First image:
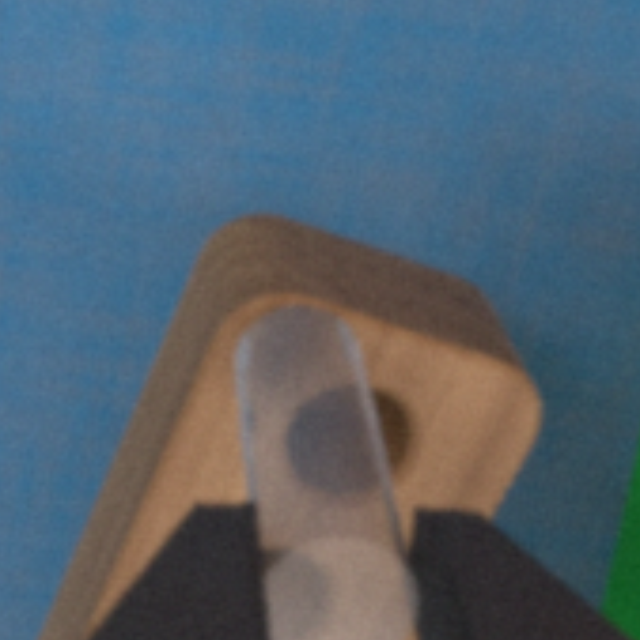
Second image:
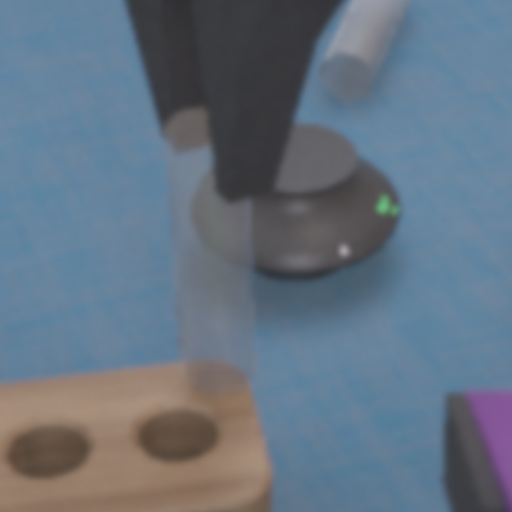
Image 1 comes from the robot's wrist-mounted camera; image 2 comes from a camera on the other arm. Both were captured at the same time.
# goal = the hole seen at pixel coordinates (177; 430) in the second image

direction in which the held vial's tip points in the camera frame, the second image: [0.02, 0.77, 0.63]
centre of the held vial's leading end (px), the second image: [218, 374]
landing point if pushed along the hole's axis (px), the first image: [293, 348]
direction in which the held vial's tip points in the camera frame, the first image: [0.02, -0.54, 0.84]
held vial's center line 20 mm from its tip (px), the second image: [212, 258]

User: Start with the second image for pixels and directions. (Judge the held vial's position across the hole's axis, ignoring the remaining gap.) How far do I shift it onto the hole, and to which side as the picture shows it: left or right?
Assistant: 6 mm to the left
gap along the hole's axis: 2 mm

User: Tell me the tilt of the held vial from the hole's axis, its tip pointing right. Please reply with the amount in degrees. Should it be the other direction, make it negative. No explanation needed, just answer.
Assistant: 0

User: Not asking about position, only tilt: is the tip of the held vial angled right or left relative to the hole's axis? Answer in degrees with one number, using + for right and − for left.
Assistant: 0
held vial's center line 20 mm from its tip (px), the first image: [314, 466]
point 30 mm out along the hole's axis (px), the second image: [165, 259]
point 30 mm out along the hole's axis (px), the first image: [403, 630]
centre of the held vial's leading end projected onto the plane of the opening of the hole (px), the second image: [218, 385]
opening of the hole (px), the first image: [349, 445]
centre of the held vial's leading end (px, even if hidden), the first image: [296, 358]

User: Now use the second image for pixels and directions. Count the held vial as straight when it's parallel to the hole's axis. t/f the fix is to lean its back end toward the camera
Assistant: true

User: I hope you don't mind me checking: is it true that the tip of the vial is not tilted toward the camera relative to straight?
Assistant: No

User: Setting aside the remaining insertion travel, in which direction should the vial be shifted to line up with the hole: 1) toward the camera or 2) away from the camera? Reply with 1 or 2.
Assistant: 1
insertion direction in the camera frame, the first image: [-0.02, -0.55, 0.83]

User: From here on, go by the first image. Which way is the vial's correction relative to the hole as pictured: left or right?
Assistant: Right

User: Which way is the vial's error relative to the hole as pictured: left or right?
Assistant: Left

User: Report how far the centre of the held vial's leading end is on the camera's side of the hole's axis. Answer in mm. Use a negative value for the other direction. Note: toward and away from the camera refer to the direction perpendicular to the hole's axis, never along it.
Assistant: +11

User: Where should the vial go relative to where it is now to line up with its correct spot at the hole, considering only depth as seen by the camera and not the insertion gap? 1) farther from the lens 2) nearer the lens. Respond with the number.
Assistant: 1
